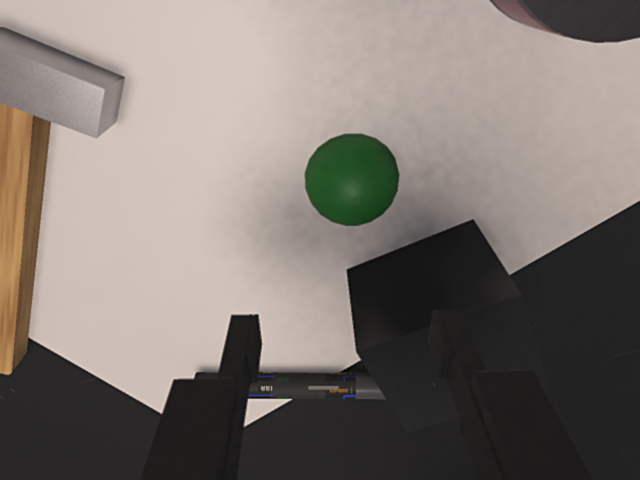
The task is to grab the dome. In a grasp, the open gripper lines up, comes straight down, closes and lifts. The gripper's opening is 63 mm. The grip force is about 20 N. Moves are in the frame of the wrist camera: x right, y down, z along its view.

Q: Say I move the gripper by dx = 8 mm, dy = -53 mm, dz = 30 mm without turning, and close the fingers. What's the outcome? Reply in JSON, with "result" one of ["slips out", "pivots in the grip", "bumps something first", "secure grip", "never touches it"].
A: {"result": "slips out"}

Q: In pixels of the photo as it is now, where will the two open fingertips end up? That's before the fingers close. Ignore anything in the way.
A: (287, 196) and (429, 193)

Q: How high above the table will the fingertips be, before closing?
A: 15 mm

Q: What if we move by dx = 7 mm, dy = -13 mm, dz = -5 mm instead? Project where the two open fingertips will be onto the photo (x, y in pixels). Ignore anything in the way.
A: (277, 296) and (452, 292)

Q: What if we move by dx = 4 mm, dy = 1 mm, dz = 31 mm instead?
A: (279, 316) and (421, 313)

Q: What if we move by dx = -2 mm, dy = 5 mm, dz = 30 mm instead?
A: (265, 325) and (407, 321)

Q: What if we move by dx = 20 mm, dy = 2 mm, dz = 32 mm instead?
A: (315, 319) and (456, 316)

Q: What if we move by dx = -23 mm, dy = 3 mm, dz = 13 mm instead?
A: (208, 330) and (364, 326)

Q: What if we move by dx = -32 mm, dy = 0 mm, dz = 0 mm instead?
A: (175, 328) and (344, 325)
